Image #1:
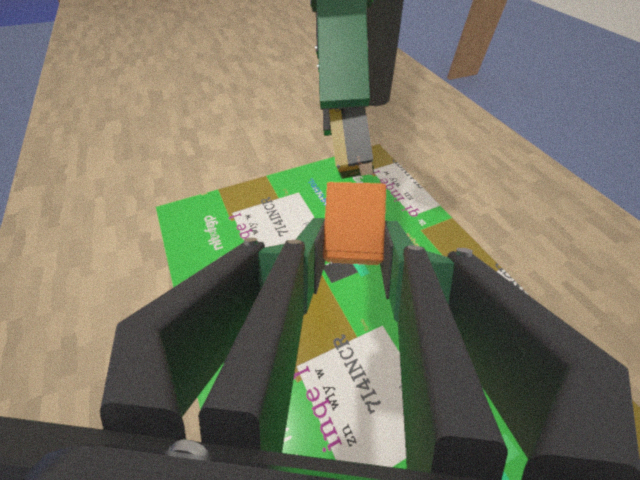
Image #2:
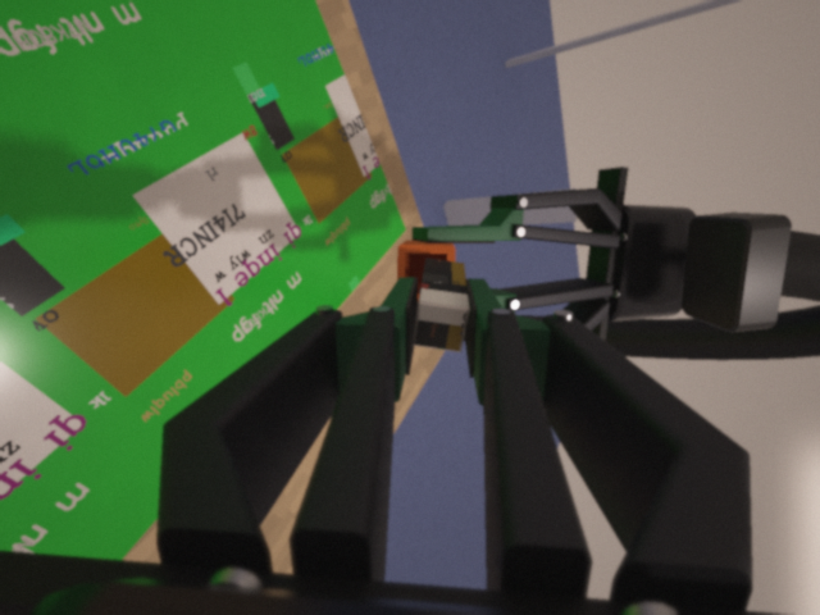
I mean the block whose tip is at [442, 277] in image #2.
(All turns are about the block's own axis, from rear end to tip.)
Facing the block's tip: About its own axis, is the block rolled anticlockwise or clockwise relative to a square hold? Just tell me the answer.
Anticlockwise
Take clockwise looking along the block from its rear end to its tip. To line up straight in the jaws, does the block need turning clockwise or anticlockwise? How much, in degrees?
7° anticlockwise
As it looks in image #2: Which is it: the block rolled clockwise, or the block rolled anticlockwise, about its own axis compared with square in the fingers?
Clockwise
